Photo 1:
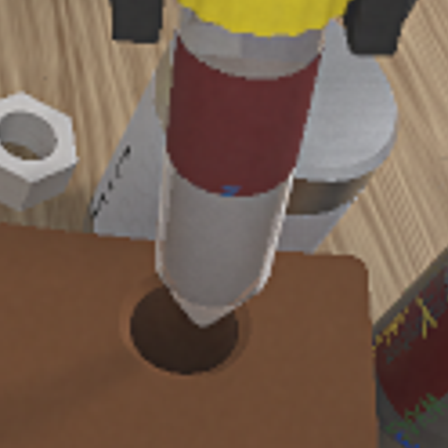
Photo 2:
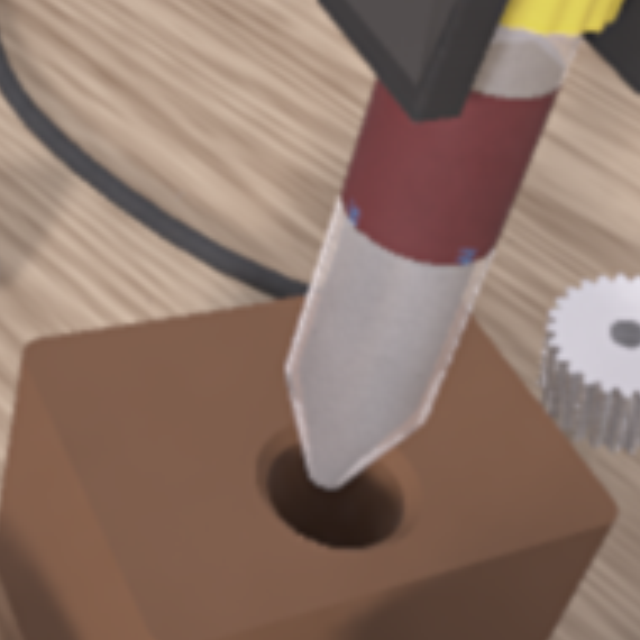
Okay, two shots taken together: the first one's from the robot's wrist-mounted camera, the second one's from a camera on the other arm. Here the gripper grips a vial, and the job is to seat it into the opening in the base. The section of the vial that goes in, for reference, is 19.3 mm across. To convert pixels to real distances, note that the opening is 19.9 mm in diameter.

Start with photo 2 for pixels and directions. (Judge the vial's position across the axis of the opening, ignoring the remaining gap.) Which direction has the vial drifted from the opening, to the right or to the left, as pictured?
It has drifted to the left.

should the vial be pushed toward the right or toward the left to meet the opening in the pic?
toward the right

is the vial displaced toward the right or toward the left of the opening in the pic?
toward the left

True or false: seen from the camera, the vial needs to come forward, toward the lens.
False

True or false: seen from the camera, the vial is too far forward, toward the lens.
True
